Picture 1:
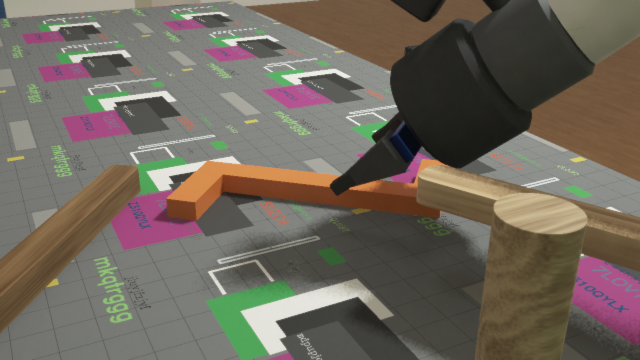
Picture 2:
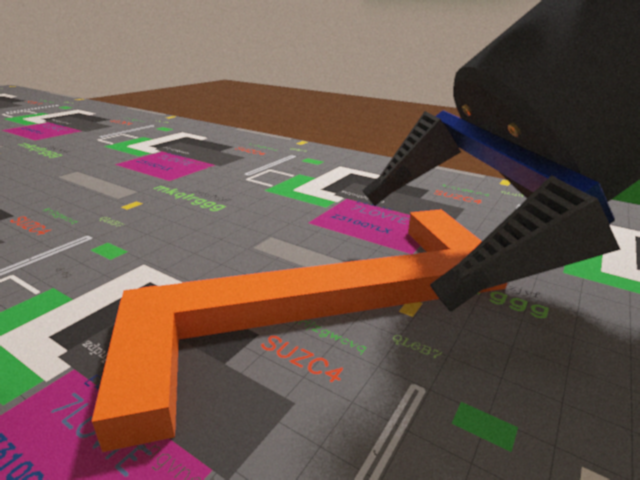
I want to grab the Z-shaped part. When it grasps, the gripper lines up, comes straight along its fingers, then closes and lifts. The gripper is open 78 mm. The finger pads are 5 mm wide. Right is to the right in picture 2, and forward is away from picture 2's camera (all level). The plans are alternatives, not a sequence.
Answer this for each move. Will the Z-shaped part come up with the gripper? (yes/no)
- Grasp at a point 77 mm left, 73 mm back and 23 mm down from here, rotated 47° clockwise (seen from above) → no
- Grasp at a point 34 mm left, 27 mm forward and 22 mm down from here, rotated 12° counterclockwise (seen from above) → no
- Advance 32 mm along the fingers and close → yes
